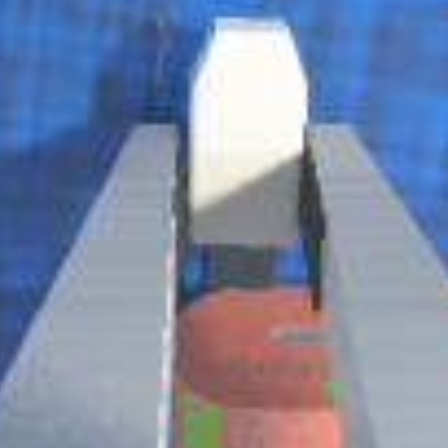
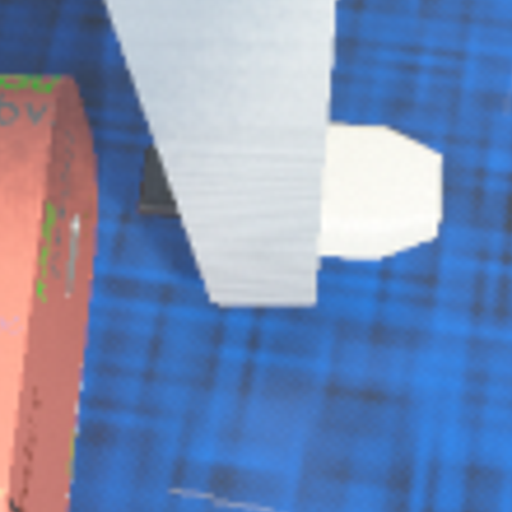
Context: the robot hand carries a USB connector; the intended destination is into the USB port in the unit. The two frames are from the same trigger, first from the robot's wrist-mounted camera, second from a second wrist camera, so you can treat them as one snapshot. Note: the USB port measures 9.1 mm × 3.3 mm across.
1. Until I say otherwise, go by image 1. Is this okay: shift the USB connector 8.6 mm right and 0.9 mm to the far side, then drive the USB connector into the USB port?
Not yet. Swing the USB connector's rear end 2° left, pivoting on its tip. Then make that move, and push it straight in.
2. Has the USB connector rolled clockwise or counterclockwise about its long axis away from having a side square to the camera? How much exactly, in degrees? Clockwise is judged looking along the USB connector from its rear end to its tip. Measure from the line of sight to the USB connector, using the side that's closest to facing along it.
Hard to tell from this view: somewhere between 19° clockwise and 10° counterclockwise. A closer look or another angle would help.
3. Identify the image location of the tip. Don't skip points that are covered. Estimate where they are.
(237, 285)
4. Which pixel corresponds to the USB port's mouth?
(309, 333)
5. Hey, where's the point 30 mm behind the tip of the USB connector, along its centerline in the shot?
(249, 35)
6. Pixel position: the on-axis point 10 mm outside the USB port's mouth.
(312, 257)
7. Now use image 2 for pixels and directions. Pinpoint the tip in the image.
(142, 180)
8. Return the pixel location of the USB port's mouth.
(72, 254)
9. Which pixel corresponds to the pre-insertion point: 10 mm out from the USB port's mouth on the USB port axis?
(168, 256)
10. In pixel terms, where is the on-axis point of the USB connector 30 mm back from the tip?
(427, 195)
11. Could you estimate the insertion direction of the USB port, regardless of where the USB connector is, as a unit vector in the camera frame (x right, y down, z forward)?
[-1.00, -0.02, 0.04]
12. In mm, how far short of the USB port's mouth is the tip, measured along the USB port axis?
6.7 mm
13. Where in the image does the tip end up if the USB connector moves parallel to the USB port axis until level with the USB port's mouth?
(80, 179)
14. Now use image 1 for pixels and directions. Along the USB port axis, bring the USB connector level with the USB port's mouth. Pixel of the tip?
(237, 335)
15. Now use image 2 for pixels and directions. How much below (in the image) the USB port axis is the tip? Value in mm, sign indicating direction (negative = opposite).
-7.8
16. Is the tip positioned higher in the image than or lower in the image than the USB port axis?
Higher
